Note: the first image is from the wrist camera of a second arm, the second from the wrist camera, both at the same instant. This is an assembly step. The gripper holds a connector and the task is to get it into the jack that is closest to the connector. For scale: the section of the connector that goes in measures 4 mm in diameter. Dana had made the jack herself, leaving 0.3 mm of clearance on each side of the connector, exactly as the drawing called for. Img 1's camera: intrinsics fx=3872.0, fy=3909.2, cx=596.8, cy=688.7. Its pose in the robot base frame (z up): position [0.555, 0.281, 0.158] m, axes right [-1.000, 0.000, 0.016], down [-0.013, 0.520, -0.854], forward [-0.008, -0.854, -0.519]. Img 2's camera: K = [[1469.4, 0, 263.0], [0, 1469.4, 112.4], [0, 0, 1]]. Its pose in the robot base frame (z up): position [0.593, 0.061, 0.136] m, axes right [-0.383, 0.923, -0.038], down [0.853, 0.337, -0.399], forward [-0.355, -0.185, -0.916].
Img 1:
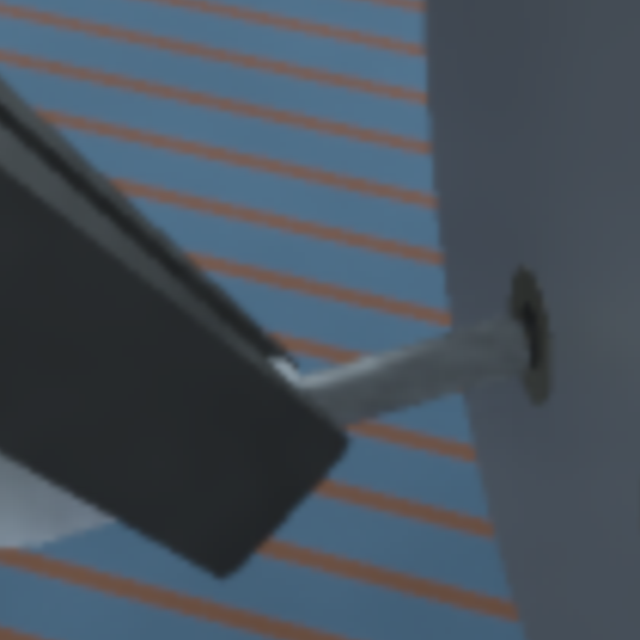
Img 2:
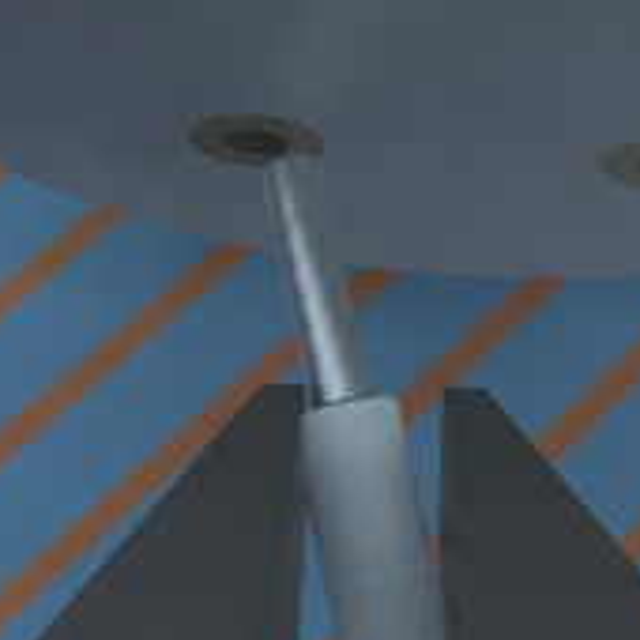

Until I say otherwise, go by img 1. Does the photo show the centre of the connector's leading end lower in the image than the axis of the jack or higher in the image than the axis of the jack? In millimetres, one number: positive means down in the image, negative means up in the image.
0.4

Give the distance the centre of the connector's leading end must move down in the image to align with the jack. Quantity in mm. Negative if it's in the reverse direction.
-0.4

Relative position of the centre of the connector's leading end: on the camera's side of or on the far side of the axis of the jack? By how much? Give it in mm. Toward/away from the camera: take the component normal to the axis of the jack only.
2.5 mm to the camera's side

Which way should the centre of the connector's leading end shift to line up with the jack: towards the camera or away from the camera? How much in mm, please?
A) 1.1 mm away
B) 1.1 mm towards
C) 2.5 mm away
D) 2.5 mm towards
C

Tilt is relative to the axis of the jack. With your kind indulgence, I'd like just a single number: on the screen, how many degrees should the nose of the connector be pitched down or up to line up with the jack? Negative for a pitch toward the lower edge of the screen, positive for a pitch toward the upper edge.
-8°

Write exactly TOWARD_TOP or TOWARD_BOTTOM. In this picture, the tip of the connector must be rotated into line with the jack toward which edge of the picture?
TOWARD_BOTTOM

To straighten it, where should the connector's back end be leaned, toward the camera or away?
It should be leaned away from the camera.
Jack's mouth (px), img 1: (531, 336)
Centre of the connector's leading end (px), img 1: (520, 343)
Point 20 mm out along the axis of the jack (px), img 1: (246, 373)
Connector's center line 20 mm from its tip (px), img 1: (263, 419)
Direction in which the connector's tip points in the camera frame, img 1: [0.83, -0.29, 0.48]
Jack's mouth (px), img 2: (255, 141)
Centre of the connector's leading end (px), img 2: (287, 158)
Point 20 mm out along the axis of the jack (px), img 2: (231, 426)
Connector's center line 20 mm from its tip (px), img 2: (351, 444)
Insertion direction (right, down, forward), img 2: [0.08, -0.92, 0.40]
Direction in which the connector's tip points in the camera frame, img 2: [-0.20, -0.90, 0.39]
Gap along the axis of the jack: 1.5 mm
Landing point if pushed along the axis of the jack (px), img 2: (289, 139)
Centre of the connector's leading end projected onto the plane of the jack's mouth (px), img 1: (541, 340)

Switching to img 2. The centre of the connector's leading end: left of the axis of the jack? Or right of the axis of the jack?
Right

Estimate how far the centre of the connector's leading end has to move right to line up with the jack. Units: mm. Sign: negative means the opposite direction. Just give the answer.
-2.3
